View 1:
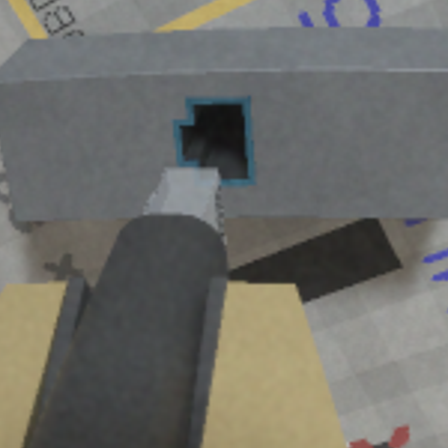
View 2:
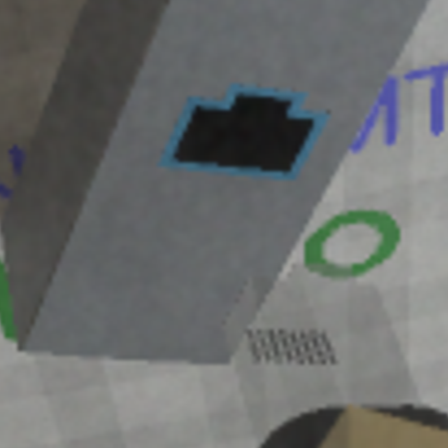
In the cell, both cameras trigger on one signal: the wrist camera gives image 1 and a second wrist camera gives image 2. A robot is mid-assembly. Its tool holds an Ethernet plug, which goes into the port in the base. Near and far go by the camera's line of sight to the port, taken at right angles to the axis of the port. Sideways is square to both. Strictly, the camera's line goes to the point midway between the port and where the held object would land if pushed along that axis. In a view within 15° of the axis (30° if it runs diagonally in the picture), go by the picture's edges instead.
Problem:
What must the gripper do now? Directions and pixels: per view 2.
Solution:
It's lined up and straight, so slide it straight in.
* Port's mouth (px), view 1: (221, 142)
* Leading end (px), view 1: (196, 208)
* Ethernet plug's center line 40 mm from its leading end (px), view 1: (127, 419)
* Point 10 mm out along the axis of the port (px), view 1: (209, 174)
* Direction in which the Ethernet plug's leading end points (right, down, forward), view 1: [0.01, -0.64, 0.76]
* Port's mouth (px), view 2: (243, 140)
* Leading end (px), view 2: (298, 302)
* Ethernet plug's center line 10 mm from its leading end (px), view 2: (330, 397)
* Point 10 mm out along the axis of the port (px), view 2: (269, 219)
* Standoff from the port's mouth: 19.6 mm
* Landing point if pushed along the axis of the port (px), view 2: (245, 140)
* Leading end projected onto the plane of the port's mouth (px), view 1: (221, 141)
